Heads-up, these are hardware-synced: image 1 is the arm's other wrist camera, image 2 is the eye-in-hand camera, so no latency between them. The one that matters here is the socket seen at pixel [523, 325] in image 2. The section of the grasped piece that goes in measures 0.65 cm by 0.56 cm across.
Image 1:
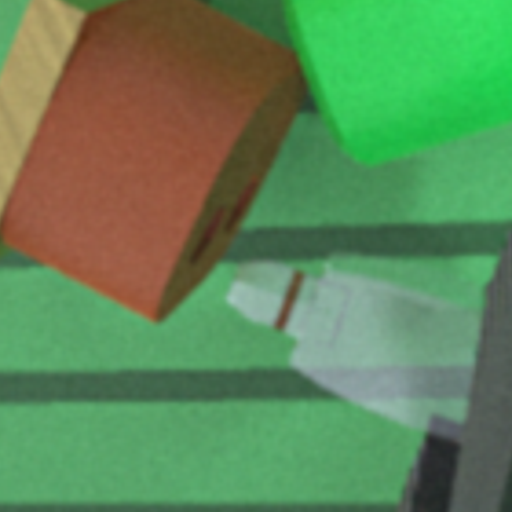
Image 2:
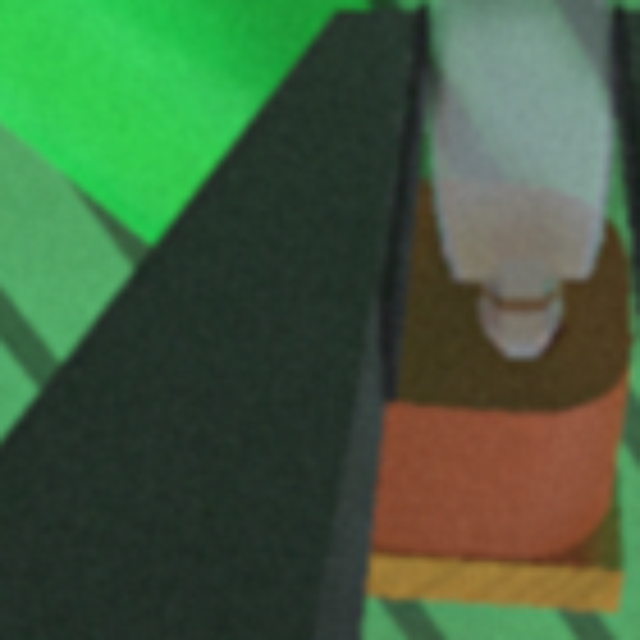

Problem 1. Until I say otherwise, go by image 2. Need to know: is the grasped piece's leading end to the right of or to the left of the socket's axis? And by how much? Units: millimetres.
0.0 mm
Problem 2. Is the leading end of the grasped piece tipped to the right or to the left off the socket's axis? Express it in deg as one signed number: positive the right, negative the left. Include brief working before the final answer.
Leading end at [520, 344]
20 mm back along its center line: [520, 118]
If it were straight, that would be at [545, 141]
The difference has a component of 27.3 px to the left
At about 13.24 px/mm, that's 27.3 / 13.24 = 2.1 mm
Its rear end leans asin(2.1 / 20) = 6° that way, so its leading end points to the right
Answer: 6
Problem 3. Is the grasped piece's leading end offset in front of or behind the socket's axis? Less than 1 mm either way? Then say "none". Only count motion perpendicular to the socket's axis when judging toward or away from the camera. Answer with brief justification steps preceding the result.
Image 2: leading end at [520, 344], socket at [523, 325]
Image 1: leading end at [233, 281], socket at [208, 235]
Let g be the gap along the axis, d the offset away from image 2's camera, and s the offset to the right in image 2
s ≈ 0.0 mm
In image 2 it looks -1.4 mm out along the axis: 0.74 g + 0.68 d = -1.4
In image 1 it looks 4.1 mm out along the axis: 0.99 g + 0.14 d + 0.05 s = 4.1
Solving: g = 5.2 mm, d = -7.8 mm
Answer: in front
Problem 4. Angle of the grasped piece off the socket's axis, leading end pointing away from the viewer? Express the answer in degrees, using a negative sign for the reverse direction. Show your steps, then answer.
Leading end at [520, 344]
20 mm back along its center line: [520, 118]
If it were straight, that would be at [545, 141]
The difference has a component of 22.7 px away from the viewer
At about 8.07 px/mm, that's 22.7 / 8.07 = 2.8 mm
Its rear end leans asin(2.8 / 20) = 8° that way, so its leading end points toward the viewer
Answer: -8
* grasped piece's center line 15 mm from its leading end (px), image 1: [386, 335]
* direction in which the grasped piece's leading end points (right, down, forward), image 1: [-0.93, -0.35, -0.11]
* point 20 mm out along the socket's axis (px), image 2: [546, 134]
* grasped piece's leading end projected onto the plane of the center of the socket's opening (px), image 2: [514, 393]
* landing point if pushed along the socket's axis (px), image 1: [183, 254]
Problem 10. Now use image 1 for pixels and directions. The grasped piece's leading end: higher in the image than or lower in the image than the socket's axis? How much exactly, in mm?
2.7 mm lower
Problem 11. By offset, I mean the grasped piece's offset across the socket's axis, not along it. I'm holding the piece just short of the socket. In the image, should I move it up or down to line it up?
up
